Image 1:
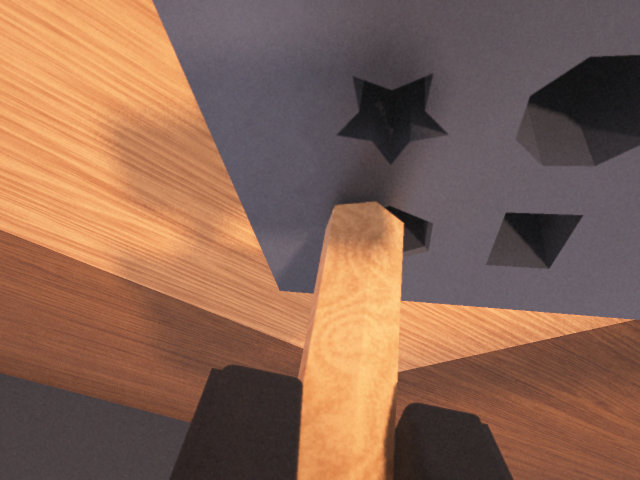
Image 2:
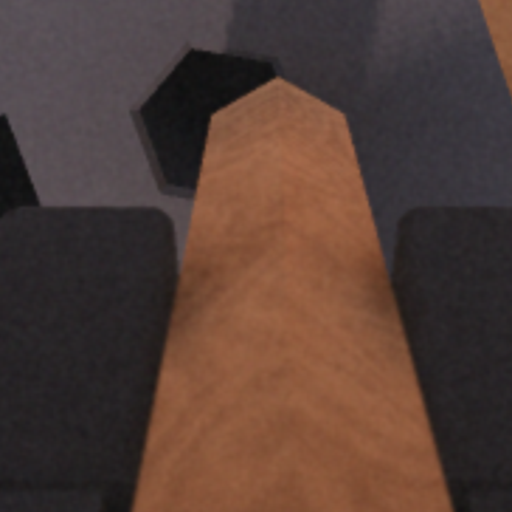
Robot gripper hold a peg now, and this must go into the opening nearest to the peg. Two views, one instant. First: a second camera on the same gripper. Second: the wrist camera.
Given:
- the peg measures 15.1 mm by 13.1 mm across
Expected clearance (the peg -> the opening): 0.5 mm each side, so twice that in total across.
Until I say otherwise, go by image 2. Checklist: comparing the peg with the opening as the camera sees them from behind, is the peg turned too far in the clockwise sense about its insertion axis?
Yes

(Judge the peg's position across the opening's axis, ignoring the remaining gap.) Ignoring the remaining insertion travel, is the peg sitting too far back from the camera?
Yes.

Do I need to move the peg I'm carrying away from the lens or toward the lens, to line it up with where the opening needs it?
I need to move it toward the lens.

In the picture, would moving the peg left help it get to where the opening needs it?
Yes
